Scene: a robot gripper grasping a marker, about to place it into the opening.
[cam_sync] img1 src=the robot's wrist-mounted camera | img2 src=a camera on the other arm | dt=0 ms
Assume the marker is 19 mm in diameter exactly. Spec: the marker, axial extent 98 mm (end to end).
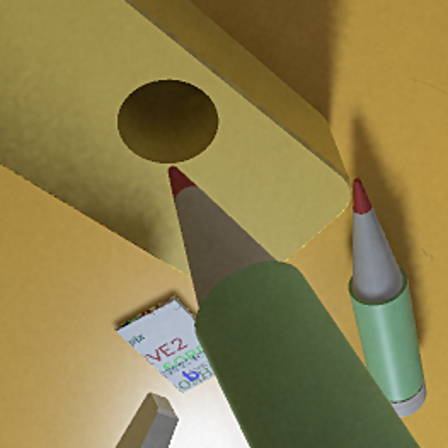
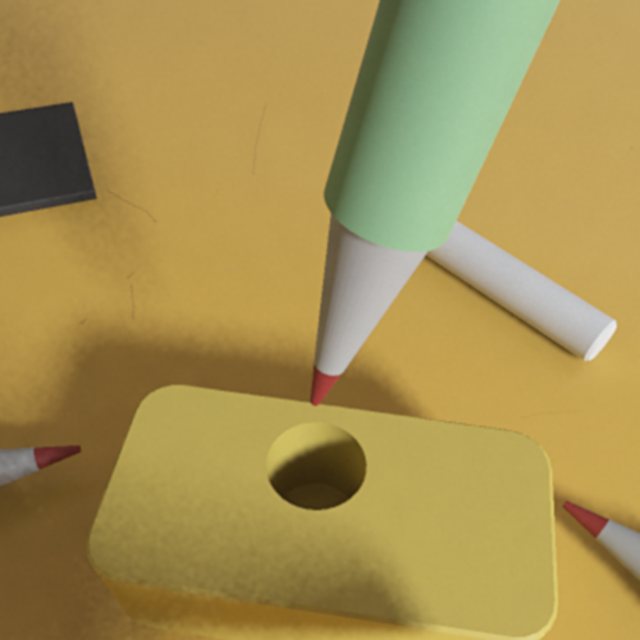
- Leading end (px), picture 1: [172, 169]
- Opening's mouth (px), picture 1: [168, 122]
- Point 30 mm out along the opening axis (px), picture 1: [172, 202]
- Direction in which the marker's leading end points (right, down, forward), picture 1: [-0.52, -0.50, 0.70]
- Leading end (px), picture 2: [314, 402]
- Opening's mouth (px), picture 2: [316, 464]
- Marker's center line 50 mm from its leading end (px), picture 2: [408, 154]
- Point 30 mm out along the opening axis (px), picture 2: [318, 379]
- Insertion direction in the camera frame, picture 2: [-0.03, 0.56, 0.83]
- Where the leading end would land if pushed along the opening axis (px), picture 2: [313, 458]
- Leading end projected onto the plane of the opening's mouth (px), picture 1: [170, 117]
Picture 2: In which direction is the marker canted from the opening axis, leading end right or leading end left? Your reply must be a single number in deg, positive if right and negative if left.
-14
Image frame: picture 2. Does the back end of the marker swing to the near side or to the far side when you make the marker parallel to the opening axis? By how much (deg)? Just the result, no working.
Near side, 8°
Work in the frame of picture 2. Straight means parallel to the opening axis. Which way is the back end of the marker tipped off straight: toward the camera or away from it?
The back end is tipped away from the camera.
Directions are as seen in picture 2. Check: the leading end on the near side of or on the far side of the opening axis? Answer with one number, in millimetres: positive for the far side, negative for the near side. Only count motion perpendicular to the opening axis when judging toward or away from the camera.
1.4
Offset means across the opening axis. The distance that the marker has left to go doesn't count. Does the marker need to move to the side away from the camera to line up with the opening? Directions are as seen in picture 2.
No
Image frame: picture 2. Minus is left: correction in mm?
0.6 mm
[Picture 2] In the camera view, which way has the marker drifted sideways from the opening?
To the left
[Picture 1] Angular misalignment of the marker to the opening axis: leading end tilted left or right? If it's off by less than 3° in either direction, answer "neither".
Left
